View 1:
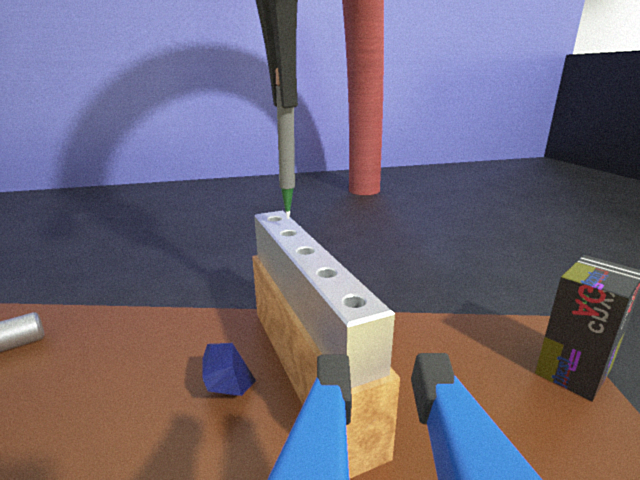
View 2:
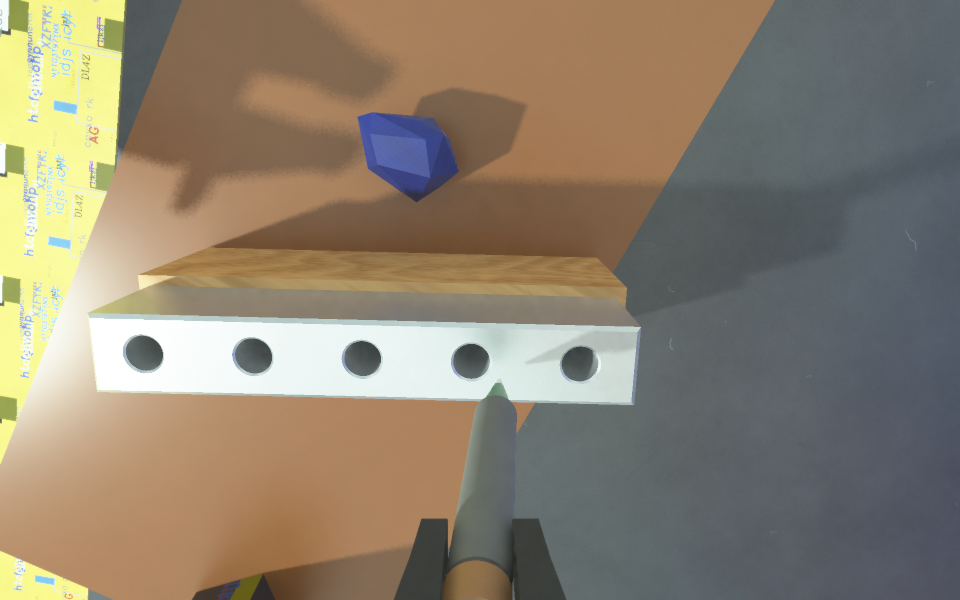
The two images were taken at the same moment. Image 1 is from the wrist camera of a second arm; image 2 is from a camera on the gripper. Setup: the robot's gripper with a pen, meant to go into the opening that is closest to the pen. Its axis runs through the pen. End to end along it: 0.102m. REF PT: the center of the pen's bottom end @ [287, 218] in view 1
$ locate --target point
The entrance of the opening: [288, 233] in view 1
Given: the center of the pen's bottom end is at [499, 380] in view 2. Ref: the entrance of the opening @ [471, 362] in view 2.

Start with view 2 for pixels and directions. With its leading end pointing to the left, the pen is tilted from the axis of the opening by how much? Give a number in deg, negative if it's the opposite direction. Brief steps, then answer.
Leading end at [499, 380]
50 mm back along its center line: [490, 461]
If it were straight, that would be at [505, 462]
The difference has a component of 14.9 px to the left
At about 4.54 px/mm, that's 14.9 / 4.54 = 3.3 mm
Its tail end leans asin(3.3 / 50) = 4° that way, so its leading end points to the right
Final answer: -4
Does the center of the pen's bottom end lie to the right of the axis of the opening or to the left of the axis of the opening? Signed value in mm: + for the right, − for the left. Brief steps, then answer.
Leading end at [499, 380], opening at [471, 362]
Gap along the axis ≈ 7.8 mm
Pushed straight in, it lands at [498, 371]
Its miss has a component of 26.9 px to the right
Scale that way ≈ 3.26 px/mm
Offset = 26.9 / 3.26 = 8.3 mm
Final answer: +8.3
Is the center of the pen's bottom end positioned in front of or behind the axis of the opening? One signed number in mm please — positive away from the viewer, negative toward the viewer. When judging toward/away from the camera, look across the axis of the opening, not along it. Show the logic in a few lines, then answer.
View 2: leading end at [499, 380], opening at [471, 362]
View 1: leading end at [287, 218], opening at [288, 233]
Let g be the gap along the axis, d the offset away from view 2's camera, and s the offset to the right in view 2
s ≈ 8.2 mm
In view 2 it looks 5.0 mm out along the axis: 0.33 g + 0.94 d - 0.06 s = 5.0
In view 1 it looks 10.5 mm out along the axis: 0.93 g + 0.13 d + 0.35 s = 10.5
Solving: g = 7.8 mm, d = 3.1 mm
Final answer: +3.1
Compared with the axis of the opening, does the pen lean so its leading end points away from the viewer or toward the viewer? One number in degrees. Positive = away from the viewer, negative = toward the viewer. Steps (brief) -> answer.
If it were straight, the pen would be seen about 21° from end-on
It's seen about 21° from end-on
Its tail end leans 21 - 21 = 0°
Final answer: 0
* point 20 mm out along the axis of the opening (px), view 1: [287, 206]
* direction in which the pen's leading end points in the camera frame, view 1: [-0.02, 0.89, 0.45]
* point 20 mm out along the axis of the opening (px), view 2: [470, 386]
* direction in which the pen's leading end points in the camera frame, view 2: [0.07, -0.24, 0.97]
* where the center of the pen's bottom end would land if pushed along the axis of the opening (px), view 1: [288, 228]
